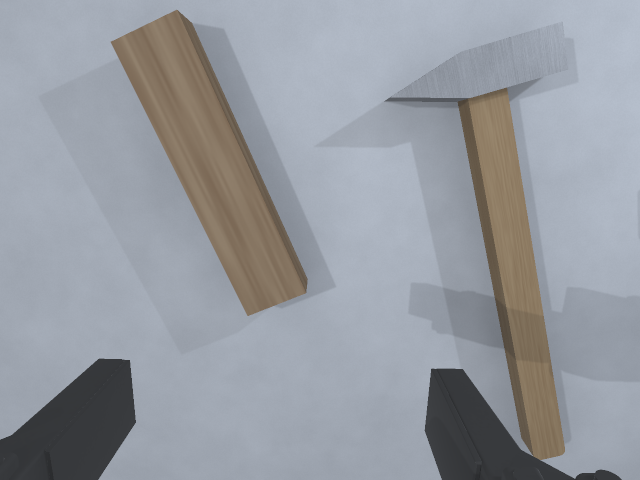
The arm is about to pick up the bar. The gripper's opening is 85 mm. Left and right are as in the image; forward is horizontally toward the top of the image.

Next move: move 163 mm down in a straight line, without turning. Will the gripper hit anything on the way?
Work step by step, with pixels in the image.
Path of the gripper's tip: (280, 395) to (304, 247)
Height above the table: 154 mm to -9 mm
After 130 mm, a finger hits the bar at (230, 276).
Answer: Yes.
